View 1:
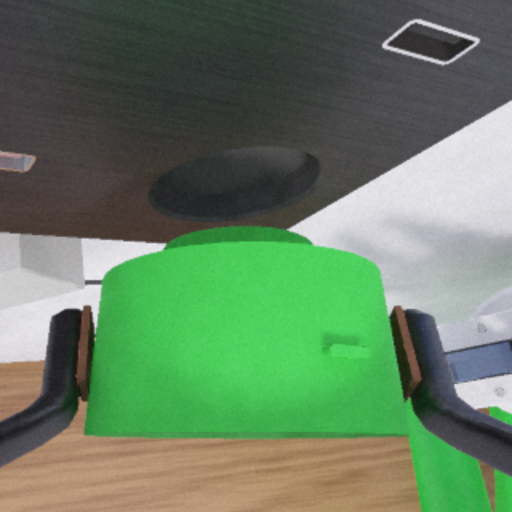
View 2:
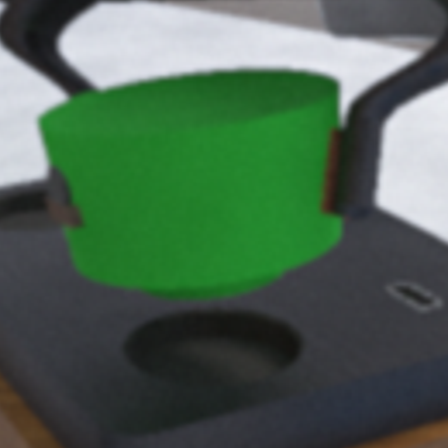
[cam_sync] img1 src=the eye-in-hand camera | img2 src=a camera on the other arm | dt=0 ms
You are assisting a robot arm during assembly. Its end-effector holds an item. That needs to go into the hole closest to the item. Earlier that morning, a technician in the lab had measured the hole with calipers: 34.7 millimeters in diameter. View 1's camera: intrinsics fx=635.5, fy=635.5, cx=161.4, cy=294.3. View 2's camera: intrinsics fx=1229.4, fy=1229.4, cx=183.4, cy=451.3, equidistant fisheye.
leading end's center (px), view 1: (237, 251)
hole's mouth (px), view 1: (235, 189)
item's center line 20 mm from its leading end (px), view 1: (239, 352)
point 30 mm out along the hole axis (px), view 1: (255, 331)
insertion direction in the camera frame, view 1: [-0.10, -0.96, 0.25]
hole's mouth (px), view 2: (213, 343)
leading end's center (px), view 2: (210, 272)
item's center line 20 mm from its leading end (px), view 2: (198, 176)
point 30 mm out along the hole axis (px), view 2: (210, 202)
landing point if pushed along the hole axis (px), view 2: (212, 337)
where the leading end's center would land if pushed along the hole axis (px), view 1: (228, 185)
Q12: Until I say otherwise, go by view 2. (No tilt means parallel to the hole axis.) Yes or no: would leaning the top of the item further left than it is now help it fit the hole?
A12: no
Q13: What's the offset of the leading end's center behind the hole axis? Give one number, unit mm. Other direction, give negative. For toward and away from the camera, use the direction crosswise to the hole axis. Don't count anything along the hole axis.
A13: +2.9
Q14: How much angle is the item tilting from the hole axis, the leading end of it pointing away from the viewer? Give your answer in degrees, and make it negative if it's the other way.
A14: -3
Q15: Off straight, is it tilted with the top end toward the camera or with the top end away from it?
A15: Top away
